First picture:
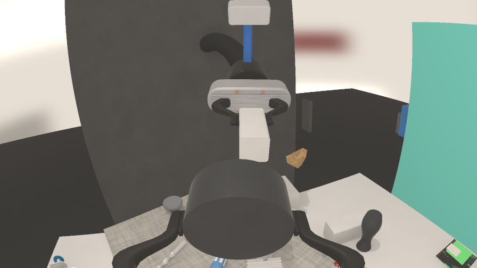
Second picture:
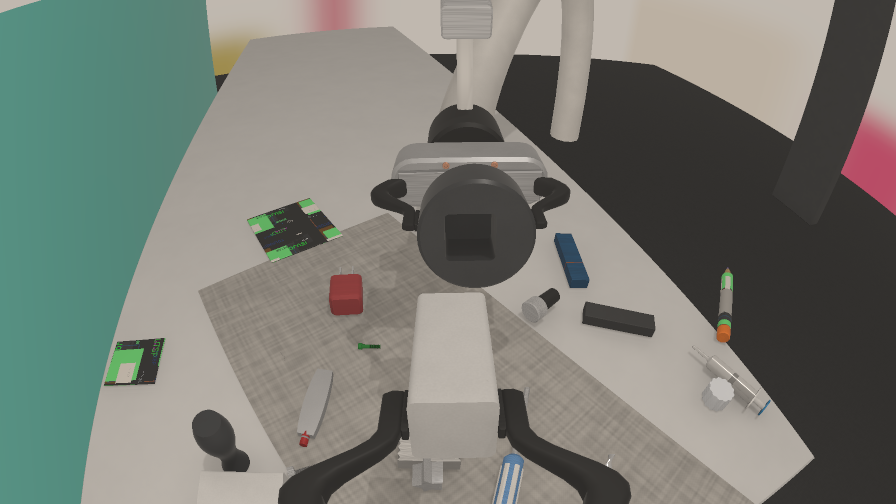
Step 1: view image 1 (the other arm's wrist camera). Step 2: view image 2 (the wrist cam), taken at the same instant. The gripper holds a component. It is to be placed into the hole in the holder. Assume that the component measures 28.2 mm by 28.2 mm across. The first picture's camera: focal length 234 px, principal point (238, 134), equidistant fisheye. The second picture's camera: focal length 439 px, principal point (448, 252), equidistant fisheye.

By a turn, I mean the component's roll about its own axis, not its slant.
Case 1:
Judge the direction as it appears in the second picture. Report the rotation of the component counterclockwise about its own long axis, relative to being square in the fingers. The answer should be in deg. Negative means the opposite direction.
0
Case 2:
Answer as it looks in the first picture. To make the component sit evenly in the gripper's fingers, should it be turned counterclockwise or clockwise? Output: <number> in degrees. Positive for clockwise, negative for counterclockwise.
0
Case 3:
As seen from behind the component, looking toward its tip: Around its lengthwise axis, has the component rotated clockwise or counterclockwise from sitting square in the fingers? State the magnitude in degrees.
0°
